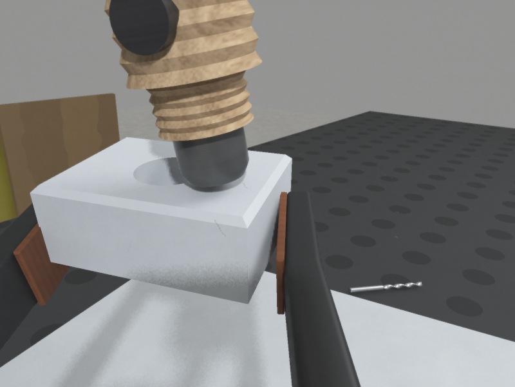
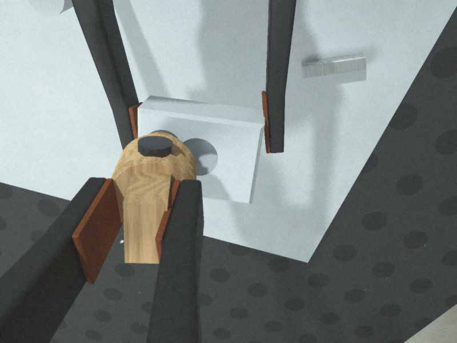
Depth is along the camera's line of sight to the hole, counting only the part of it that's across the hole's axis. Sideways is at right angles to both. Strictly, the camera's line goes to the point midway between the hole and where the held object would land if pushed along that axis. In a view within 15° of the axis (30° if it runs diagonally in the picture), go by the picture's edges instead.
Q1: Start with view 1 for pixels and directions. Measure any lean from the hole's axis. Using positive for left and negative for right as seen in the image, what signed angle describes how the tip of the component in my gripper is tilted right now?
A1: -8.8°

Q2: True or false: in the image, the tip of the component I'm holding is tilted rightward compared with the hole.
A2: True

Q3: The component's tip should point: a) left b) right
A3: a

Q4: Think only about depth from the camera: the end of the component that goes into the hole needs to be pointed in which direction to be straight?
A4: Away from the camera

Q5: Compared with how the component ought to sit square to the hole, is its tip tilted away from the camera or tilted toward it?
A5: Toward it

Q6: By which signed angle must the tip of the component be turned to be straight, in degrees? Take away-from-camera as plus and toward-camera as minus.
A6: +3.6°

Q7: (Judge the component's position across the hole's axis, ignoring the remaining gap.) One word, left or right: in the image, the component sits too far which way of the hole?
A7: right

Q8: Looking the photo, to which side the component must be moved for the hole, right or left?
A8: Left

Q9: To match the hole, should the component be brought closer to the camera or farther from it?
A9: Farther
